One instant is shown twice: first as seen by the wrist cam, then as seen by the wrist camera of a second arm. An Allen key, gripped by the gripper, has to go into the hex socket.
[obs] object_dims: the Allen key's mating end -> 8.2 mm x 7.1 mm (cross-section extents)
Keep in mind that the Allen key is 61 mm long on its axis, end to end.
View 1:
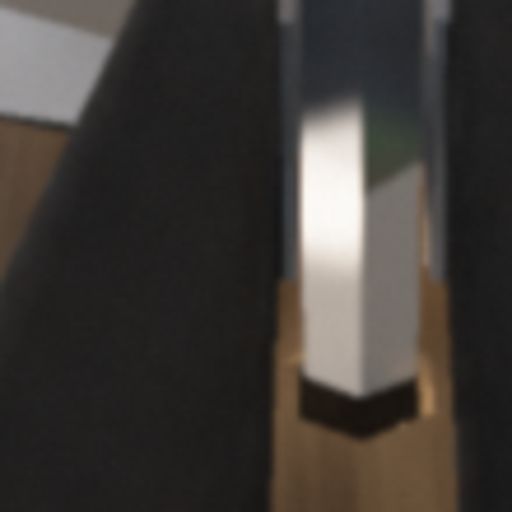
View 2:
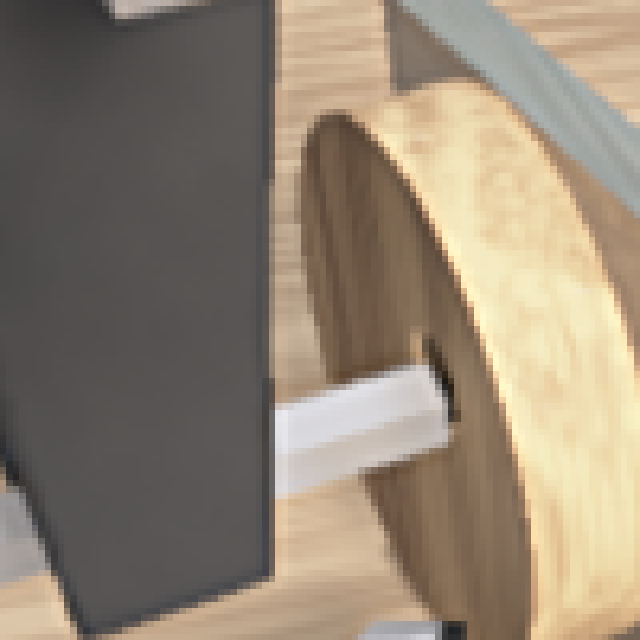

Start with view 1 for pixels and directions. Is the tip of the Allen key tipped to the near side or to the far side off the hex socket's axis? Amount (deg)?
0 deg
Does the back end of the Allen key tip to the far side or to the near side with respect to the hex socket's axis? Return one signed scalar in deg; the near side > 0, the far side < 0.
0
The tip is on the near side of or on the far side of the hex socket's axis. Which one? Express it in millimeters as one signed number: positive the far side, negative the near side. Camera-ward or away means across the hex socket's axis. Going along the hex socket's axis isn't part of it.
2.2
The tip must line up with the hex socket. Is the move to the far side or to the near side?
near side
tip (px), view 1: (360, 359)
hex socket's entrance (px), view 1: (359, 385)
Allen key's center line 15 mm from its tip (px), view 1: (361, 165)
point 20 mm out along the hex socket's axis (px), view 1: (360, 120)
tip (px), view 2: (434, 402)
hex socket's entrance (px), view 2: (434, 380)
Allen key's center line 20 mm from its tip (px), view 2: (217, 469)
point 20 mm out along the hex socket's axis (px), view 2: (215, 448)
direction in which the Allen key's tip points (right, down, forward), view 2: [0.88, -0.32, 0.34]
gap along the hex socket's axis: 0.1 mm
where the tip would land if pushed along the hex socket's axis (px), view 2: (436, 401)
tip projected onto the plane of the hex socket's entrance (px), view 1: (360, 361)
